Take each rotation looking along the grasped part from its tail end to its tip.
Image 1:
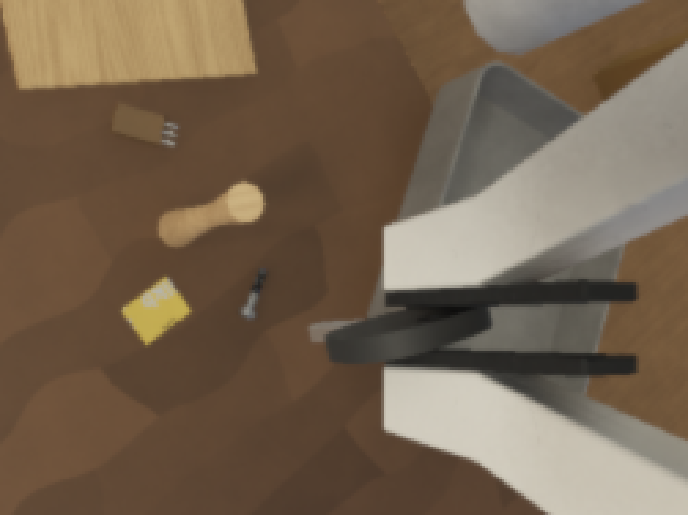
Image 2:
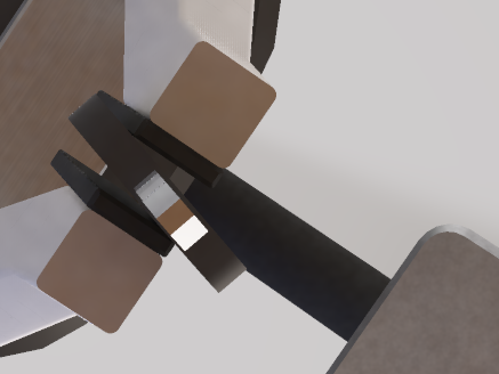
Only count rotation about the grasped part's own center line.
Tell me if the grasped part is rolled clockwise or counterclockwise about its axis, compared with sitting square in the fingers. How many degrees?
Counterclockwise, 15°
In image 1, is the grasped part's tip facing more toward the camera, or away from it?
Away
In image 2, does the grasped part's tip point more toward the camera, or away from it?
Toward
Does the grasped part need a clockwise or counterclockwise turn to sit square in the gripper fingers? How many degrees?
Clockwise, 15°
